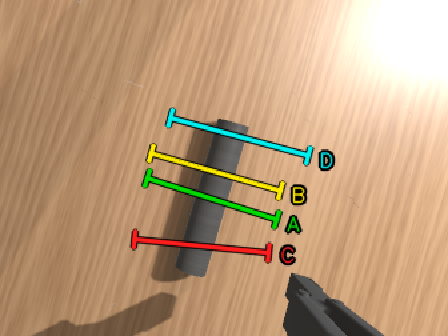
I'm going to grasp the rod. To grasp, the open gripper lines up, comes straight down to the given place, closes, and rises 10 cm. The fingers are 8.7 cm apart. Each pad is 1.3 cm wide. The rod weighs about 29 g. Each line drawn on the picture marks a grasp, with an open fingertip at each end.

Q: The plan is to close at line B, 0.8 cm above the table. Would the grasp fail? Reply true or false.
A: false
